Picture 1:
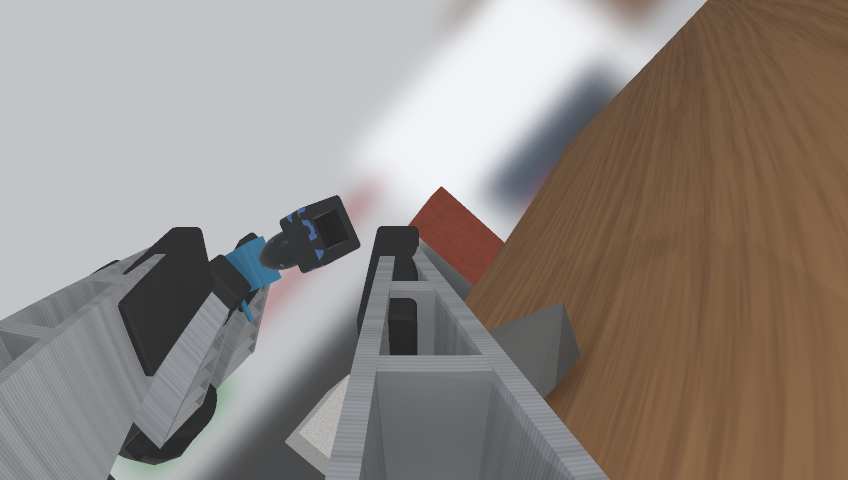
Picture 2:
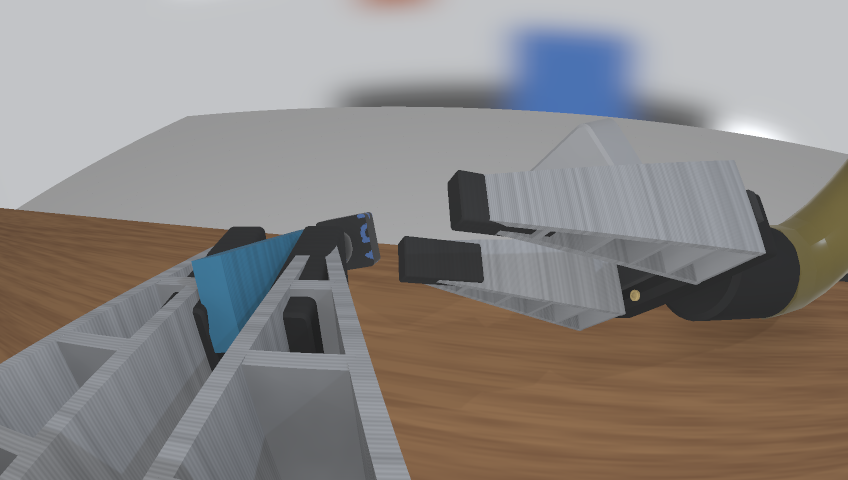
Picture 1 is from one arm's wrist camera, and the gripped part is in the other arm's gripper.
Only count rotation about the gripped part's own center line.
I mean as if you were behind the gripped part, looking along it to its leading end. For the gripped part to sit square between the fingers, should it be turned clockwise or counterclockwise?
clockwise
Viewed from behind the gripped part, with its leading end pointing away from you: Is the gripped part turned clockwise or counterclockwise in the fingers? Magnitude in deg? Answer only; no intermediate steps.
counterclockwise, 11 deg
